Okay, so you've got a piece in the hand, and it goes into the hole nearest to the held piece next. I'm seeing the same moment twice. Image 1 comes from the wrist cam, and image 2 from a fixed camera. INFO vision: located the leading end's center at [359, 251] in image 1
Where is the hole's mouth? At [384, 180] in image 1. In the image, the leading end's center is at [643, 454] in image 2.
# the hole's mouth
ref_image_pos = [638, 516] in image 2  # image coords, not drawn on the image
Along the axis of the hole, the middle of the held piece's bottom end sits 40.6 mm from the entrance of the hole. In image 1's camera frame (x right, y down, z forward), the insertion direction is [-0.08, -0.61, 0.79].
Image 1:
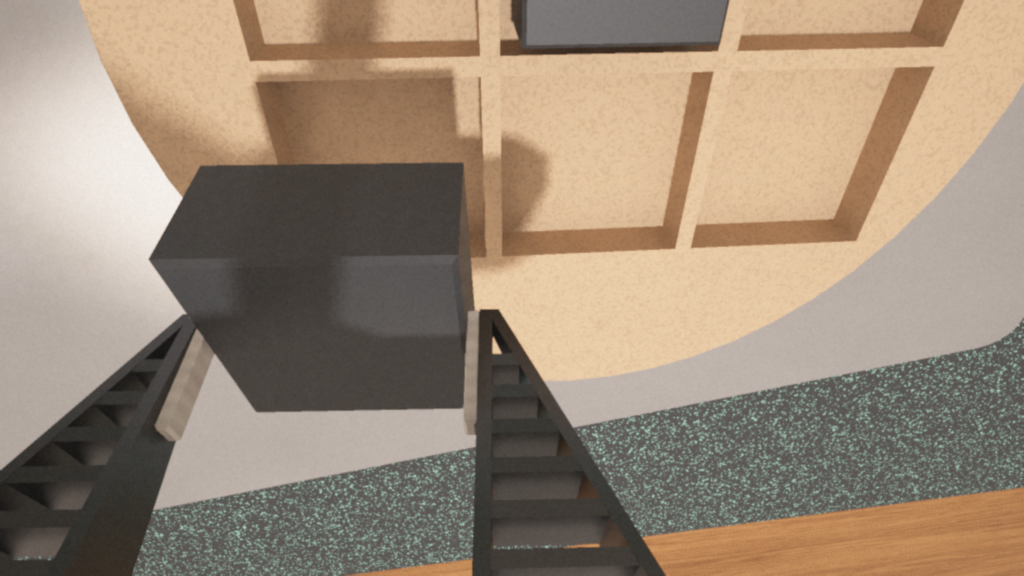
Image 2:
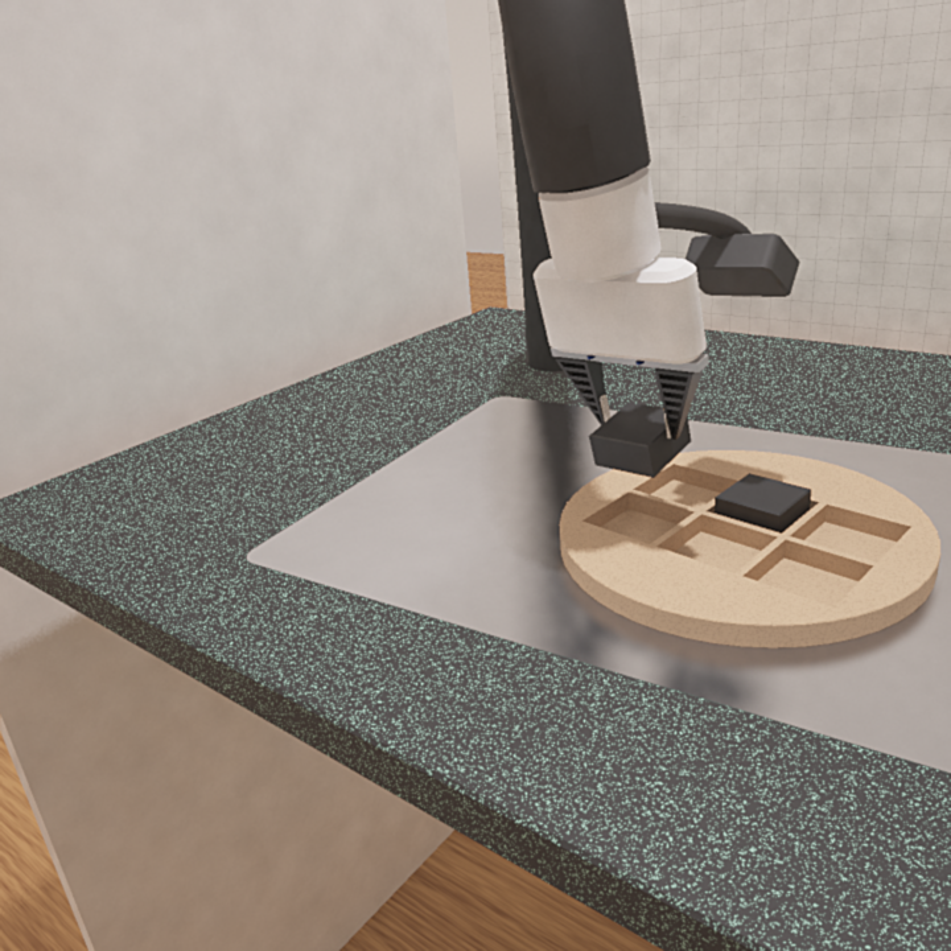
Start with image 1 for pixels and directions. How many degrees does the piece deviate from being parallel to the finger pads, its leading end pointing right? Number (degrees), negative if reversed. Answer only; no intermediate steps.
0
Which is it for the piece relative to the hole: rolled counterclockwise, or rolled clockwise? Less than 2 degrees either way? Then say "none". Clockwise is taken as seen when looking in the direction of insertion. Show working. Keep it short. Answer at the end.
Across its leading end, its midline runs from [253, 253] to [465, 250]
Matched to the hole, that would run from [252, 252] to [466, 250]
So it's rolled about 1° counterclockwise
Answer: none
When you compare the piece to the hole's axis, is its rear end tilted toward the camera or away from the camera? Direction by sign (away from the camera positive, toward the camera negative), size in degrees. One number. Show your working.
If it were straight, the piece would be seen about 35° from end-on
It's seen about 47° from end-on
Its rear end leans 47 - 35 = 12° away from the camera, so its leading end points toward the camera
Answer: +12
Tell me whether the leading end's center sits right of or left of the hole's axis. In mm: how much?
Left, 1.8 mm
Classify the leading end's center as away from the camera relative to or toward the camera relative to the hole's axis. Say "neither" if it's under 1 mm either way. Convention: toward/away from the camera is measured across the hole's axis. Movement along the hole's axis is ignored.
Toward
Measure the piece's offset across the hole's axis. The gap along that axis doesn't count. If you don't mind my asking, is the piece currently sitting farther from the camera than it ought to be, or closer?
closer
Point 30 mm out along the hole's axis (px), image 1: [370, 245]
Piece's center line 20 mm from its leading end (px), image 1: [341, 335]
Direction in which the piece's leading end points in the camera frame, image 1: [-0.02, -0.76, 0.66]
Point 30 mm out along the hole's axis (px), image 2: [638, 473]
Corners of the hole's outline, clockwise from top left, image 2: [581, 520], [628, 491], [695, 512], [649, 544]
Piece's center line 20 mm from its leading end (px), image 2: [638, 426]
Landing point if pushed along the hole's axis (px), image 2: [643, 513]
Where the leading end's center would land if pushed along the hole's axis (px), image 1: [381, 160]
